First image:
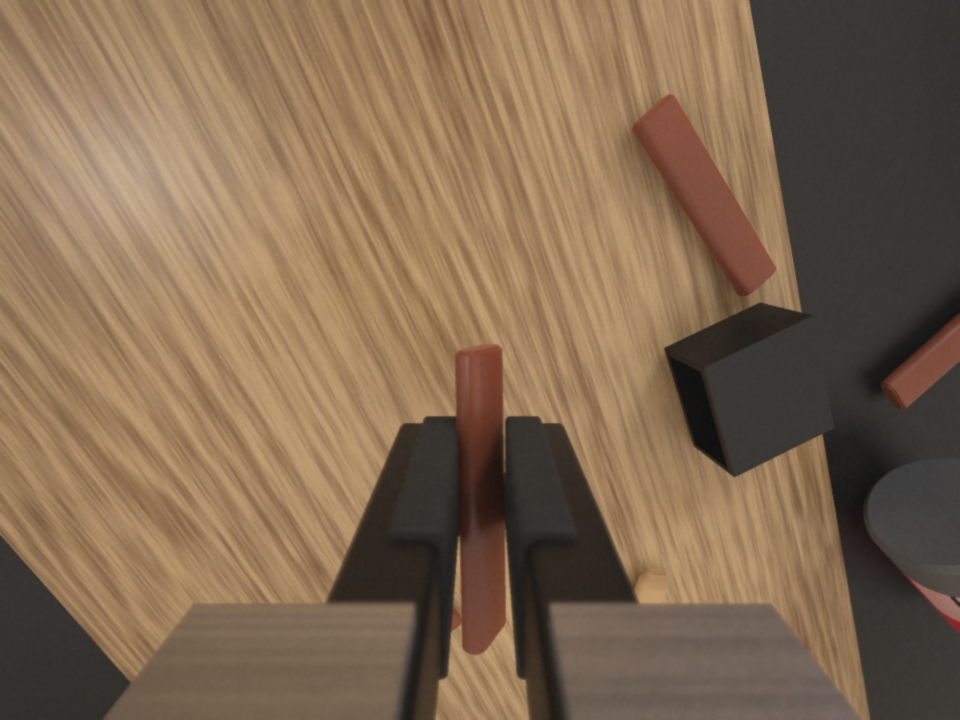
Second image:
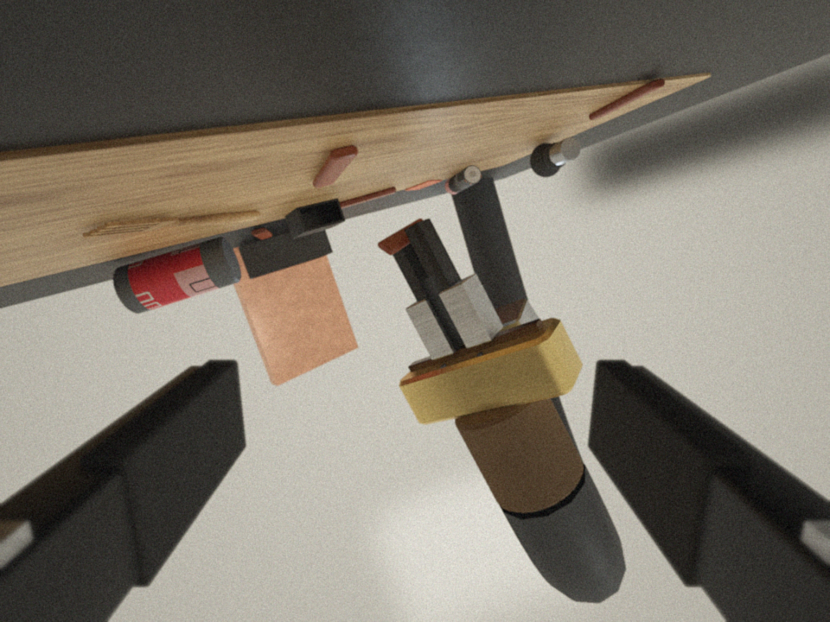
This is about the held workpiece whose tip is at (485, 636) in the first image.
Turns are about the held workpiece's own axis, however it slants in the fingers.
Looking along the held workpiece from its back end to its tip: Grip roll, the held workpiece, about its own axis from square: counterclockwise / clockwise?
Clockwise
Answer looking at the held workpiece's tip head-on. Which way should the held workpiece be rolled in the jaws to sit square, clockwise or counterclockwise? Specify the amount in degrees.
29° clockwise
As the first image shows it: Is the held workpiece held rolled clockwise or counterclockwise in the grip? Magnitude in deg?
29° clockwise
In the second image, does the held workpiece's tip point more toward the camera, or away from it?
Toward
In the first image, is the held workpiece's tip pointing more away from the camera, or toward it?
Away
